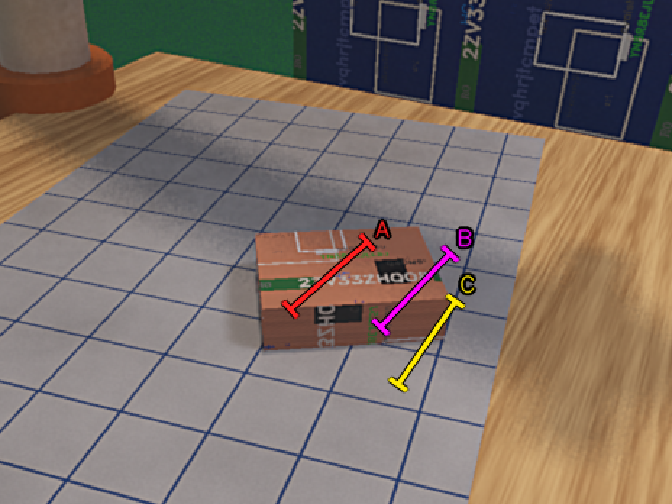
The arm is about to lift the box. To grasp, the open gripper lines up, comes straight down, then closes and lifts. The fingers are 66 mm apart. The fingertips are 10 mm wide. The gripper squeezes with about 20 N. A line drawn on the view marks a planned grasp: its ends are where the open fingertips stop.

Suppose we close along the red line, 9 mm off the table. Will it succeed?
No
